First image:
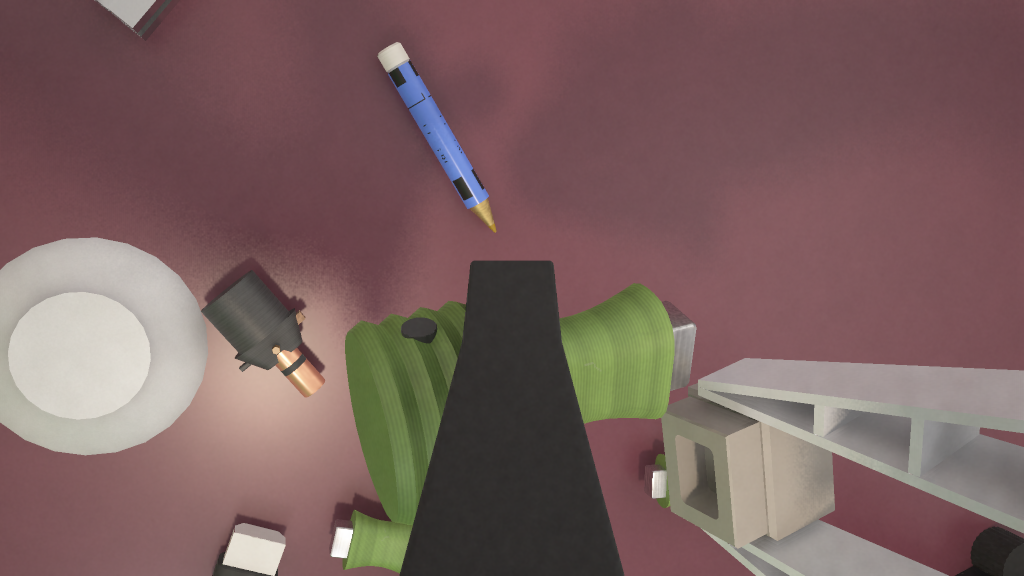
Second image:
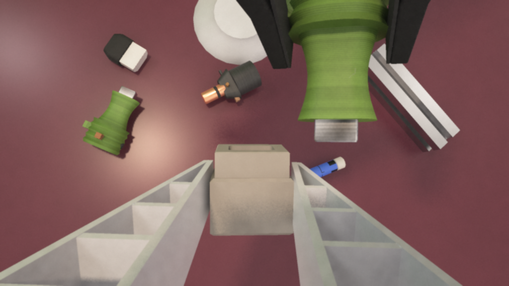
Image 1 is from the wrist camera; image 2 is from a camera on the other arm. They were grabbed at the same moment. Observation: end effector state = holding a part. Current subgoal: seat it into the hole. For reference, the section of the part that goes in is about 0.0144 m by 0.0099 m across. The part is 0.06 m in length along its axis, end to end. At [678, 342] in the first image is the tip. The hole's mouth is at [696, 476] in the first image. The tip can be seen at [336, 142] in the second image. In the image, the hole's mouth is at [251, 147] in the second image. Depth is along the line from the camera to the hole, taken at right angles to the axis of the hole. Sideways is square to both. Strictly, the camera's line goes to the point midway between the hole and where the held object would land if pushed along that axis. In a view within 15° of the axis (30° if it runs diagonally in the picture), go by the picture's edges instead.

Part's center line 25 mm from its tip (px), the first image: [560, 374]
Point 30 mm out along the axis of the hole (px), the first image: [574, 532]
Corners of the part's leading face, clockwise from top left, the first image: [668, 300], [696, 325], [688, 385], [661, 359]
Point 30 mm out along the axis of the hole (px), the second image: [251, 59]
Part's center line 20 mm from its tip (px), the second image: [336, 84]
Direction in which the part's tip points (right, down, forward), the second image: [-0.01, 1.00, -0.01]
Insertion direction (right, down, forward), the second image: [-0.01, 0.99, 0.13]
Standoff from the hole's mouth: 2.2 mm
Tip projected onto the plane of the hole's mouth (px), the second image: [335, 148]
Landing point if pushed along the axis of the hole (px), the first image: [687, 339]
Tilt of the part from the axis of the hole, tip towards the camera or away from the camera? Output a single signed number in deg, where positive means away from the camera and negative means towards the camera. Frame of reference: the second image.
-8
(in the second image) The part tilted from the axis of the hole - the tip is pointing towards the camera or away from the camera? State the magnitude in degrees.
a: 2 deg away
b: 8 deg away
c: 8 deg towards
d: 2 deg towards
c
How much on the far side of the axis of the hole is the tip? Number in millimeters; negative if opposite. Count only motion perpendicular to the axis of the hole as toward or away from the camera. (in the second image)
+3.6
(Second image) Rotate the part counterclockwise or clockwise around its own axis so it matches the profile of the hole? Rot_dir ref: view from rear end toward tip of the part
Counterclockwise
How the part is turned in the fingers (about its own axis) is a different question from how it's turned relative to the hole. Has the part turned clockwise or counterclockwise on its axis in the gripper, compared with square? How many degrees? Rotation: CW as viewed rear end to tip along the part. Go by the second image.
0 deg
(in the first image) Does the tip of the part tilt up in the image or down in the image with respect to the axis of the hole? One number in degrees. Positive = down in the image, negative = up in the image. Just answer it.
+4
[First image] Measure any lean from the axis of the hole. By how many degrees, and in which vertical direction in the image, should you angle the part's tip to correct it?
4° up
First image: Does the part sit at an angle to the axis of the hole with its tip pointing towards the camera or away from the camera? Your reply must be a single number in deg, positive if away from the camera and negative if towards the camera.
-6
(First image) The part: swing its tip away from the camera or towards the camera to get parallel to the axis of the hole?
Away
